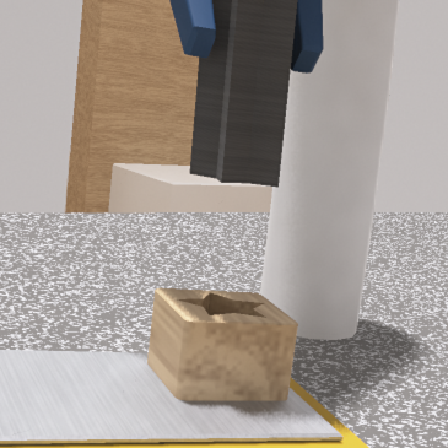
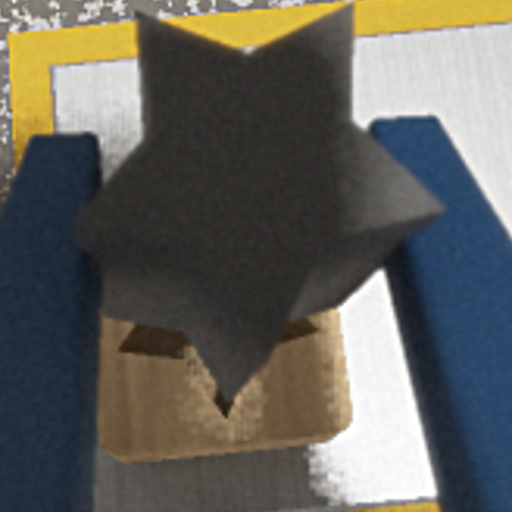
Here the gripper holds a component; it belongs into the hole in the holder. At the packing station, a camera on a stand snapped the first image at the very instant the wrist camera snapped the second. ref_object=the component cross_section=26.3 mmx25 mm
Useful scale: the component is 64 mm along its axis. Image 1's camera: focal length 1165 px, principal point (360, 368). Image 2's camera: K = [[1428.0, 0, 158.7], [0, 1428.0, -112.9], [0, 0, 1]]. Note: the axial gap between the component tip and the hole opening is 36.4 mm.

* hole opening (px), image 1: (225, 305)
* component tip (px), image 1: (238, 179)
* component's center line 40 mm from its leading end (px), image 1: (252, 32)
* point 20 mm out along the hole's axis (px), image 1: (233, 237)
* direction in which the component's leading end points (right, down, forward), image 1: [-0.12, 0.96, 0.25]
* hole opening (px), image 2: (214, 307)
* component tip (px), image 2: (220, 272)
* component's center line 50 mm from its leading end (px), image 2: (244, 191)
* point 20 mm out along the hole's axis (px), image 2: (216, 283)
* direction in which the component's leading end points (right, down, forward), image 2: [0.00, 0.38, 0.93]
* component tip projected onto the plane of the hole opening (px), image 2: (216, 316)
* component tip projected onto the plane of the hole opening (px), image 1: (223, 304)
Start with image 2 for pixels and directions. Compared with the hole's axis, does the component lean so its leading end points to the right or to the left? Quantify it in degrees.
left, 1°
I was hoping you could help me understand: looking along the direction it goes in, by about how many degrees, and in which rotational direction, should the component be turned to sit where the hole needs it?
3° counterclockwise
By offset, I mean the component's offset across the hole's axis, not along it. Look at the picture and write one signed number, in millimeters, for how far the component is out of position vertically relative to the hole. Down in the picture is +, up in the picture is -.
+1 mm
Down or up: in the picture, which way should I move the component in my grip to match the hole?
up
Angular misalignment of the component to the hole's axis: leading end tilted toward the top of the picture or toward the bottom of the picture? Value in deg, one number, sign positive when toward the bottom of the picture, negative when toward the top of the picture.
-2
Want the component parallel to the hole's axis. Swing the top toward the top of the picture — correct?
yes
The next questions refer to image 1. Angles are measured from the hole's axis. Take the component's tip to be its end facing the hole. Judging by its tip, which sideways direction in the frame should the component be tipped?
Left
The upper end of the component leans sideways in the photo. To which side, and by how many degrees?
Left, 2°
